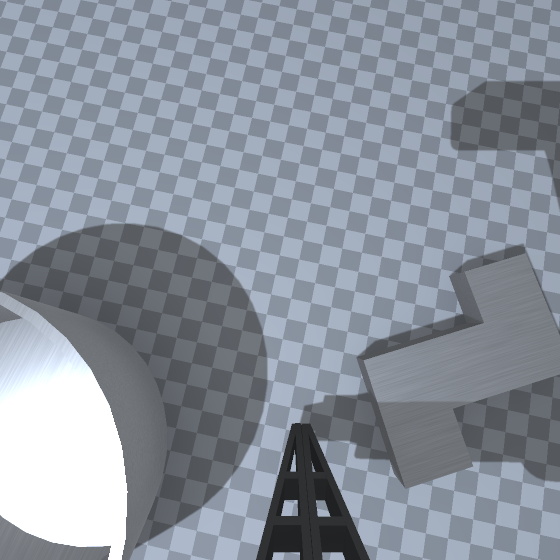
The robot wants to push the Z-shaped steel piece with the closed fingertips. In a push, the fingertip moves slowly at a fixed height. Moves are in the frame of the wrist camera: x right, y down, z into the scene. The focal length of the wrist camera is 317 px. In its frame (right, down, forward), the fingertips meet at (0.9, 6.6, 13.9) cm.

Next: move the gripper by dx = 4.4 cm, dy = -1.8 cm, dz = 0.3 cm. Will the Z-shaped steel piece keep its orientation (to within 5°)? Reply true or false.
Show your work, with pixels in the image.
The push goes from (300, 430) to (399, 388).
In the image, it goes mostly right.
The center of mass is at (460, 363).
The push's line passes through the center of mass.
Pushing right, through the center of mass, slides it with almost no turn.
Answer: true
